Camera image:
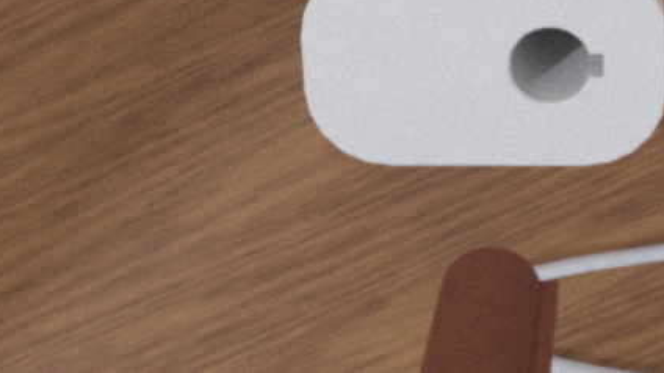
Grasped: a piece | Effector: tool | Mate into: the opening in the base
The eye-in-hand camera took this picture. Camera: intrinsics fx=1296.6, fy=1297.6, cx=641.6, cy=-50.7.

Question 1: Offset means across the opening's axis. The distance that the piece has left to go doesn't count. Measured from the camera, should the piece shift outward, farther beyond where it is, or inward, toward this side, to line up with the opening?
Inward

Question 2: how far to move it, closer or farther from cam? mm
closer, 7 mm

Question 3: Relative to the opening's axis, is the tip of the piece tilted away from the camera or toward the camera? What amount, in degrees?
1° toward
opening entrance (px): x=550, y=66
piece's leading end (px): x=492, y=288
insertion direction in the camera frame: [-0.03, -0.30, 0.95]
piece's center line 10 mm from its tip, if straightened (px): x=483, y=344
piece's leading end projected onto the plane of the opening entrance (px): x=519, y=109
